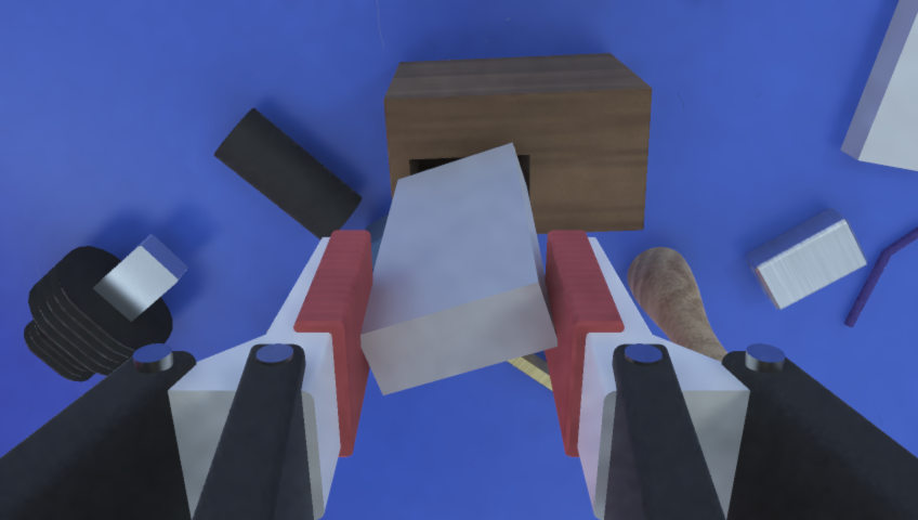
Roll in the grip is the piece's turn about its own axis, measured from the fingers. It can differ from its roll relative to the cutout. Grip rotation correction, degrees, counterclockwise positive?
-18.8°

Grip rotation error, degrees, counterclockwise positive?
+18.8°

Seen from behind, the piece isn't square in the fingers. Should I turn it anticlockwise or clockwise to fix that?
clockwise

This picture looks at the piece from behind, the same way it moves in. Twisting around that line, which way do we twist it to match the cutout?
Clockwise.

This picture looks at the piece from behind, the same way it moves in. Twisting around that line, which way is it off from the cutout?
Counterclockwise.

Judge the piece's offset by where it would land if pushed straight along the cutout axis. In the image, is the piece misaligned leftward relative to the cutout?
Yes

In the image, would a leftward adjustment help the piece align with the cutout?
No

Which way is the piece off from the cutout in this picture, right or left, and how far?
Left, 2.0 mm
